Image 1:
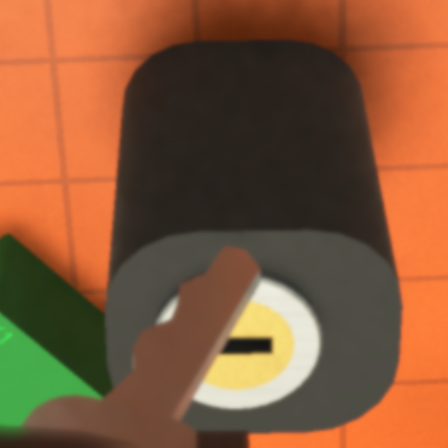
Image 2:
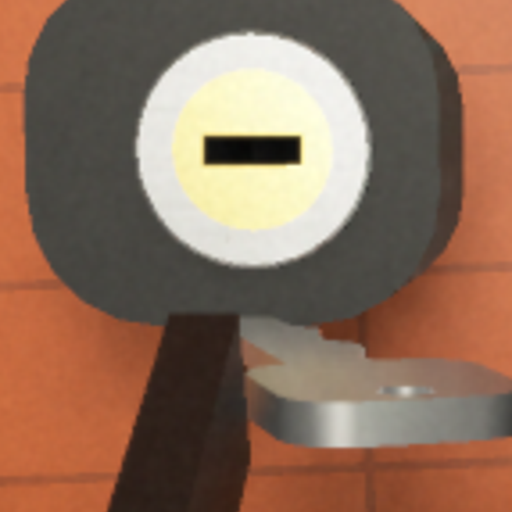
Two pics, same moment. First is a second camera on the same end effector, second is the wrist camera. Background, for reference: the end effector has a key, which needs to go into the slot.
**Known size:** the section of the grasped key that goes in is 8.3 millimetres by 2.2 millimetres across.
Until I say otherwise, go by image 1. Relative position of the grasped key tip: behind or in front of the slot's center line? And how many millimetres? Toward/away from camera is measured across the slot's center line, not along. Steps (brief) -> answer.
Tip at [235, 255], slot at [237, 345]
Gap along the axis ≈ 2.4 mm
Pushed straight in, it lands at [234, 242]
Its miss has a component of 102.8 px toward the viewer
Scale that way ≈ 6.49 px/mm
Offset = 102.8 / 6.49 = 15.8 mm
Answer: 15.8 mm in front

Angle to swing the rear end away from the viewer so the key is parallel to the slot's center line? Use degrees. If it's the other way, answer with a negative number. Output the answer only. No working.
5

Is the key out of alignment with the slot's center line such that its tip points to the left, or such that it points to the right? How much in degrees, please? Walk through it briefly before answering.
Tip at [235, 255]
30 mm back along its center line: [135, 412]
If it were straight, that would be at [242, 440]
The difference has a component of 105.9 px to the left
At about 9.86 px/mm, that's 105.9 / 9.86 = 10.7 mm
Its rear end leans asin(10.7 / 30) = 21° that way, so its tip points to the right
Answer: 21° right

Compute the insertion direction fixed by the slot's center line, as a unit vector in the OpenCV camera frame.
[-0.02, -0.43, 0.90]

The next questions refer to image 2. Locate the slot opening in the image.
[252, 150]

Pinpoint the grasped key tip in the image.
[255, 328]

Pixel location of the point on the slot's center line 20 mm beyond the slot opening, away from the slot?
[217, 148]

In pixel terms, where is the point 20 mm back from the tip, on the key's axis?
[312, 360]

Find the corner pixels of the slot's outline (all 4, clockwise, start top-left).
[201, 134], [302, 133], [302, 165], [202, 166]

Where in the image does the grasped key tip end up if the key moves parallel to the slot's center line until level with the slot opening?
[259, 326]

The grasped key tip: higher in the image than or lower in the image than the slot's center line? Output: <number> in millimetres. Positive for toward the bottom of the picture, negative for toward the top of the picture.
15.8
